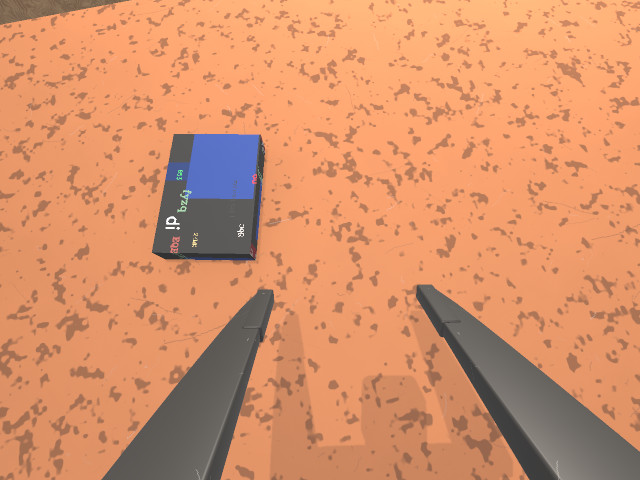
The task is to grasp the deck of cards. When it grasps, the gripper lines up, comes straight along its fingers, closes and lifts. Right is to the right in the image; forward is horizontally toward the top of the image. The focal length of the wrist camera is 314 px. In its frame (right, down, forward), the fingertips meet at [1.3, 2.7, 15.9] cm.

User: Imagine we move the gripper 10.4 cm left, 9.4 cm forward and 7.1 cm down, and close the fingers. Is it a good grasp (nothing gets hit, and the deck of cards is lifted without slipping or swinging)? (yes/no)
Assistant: no
